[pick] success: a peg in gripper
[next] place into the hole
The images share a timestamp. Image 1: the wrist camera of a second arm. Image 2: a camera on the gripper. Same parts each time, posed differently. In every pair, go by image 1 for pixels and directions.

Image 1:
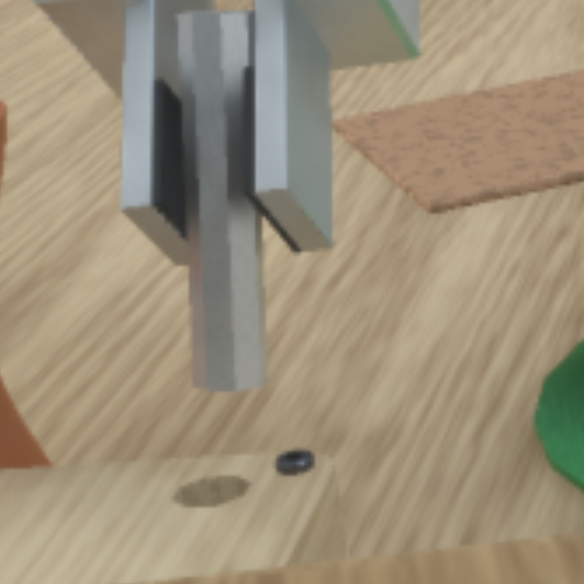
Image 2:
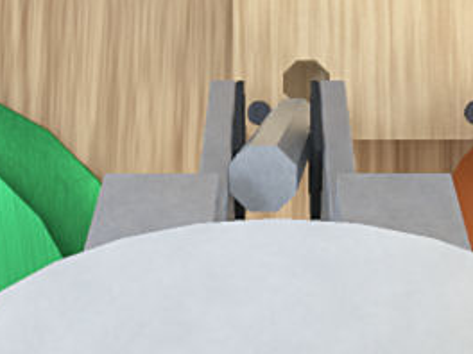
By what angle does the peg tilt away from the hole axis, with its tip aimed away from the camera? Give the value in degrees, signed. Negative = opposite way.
-9
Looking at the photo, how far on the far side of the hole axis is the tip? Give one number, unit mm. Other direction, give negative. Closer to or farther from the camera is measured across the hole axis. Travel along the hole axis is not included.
7
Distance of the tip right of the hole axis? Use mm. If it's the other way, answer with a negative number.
5
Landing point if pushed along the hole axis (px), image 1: (244, 464)
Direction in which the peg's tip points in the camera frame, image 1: [0.03, 0.99, 0.13]

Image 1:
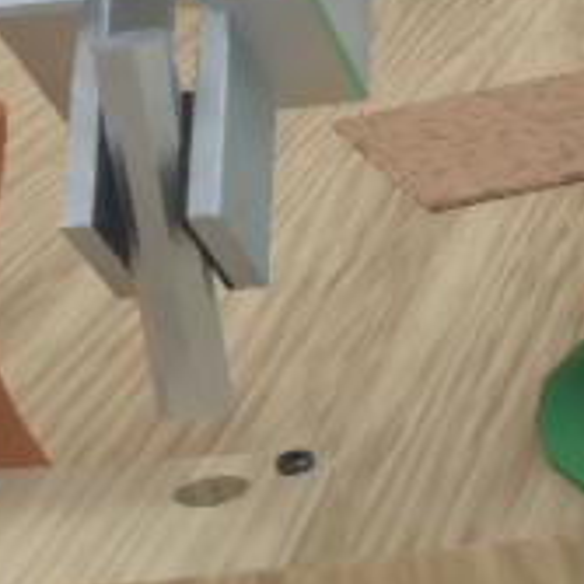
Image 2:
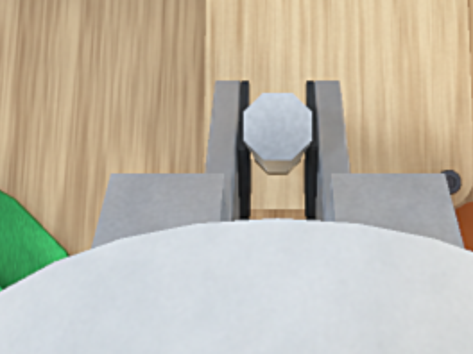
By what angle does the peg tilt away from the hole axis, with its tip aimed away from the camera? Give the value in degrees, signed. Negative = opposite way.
0
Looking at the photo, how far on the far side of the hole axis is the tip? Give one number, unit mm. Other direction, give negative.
0
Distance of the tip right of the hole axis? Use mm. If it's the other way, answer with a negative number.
0
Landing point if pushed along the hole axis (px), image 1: (211, 491)
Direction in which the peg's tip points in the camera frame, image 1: [0.14, 0.95, 0.29]
